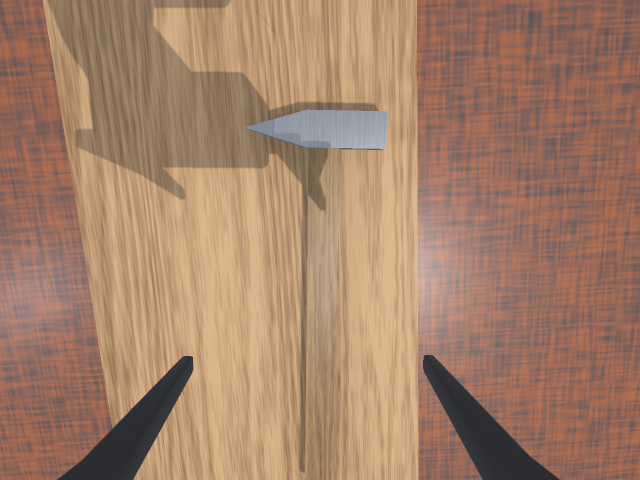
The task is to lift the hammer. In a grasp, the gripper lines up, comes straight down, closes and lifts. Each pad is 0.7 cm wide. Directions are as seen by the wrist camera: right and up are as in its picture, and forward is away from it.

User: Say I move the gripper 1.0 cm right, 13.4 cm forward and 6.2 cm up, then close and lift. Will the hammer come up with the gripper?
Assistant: Yes

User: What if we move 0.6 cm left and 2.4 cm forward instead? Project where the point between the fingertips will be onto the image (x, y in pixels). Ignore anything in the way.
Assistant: [295, 344]

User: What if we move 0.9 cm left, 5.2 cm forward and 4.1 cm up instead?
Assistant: [293, 243]

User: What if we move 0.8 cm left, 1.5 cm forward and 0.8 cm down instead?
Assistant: [288, 370]
